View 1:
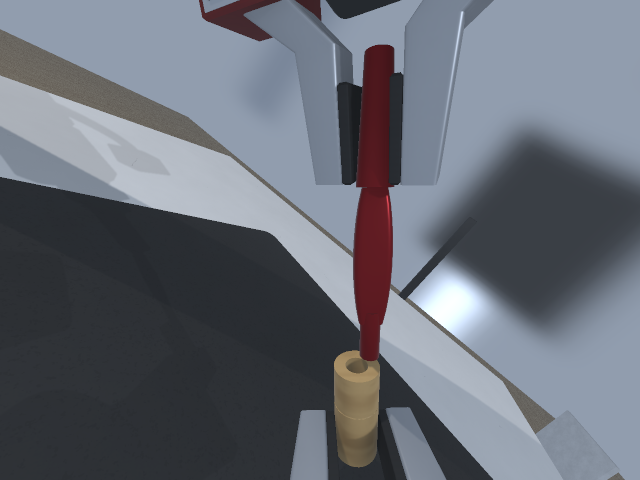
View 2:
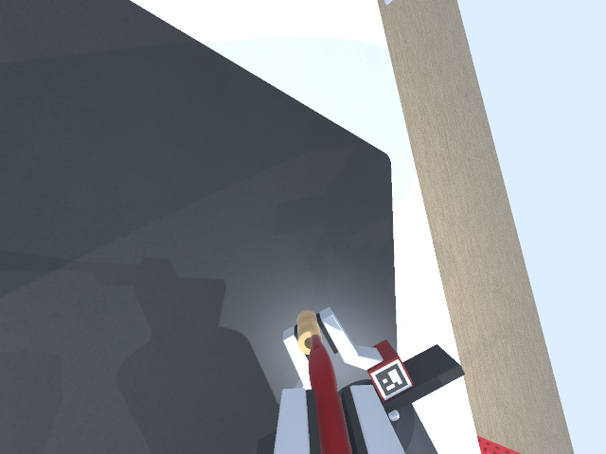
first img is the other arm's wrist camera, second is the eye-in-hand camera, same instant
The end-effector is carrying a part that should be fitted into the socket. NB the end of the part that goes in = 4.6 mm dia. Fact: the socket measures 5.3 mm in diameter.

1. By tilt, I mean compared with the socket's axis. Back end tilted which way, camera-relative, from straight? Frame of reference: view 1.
Away from the camera.

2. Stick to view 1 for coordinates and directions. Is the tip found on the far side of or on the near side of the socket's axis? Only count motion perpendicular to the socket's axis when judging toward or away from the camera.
Far side

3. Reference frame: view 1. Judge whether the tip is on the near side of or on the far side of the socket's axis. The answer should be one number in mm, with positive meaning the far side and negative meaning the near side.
1.7
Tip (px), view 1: (369, 355)
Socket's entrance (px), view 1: (356, 365)
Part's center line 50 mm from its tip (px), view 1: (376, 131)
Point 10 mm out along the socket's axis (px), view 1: (357, 327)
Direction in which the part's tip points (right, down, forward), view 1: [0.00, 0.98, 0.18]
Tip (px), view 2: (315, 339)
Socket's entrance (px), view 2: (310, 343)
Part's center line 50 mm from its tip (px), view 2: (333, 436)
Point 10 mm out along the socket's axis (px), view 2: (312, 356)
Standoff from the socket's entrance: 1.6 mm
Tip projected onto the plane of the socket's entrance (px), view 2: (315, 337)
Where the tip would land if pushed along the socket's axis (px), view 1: (369, 361)
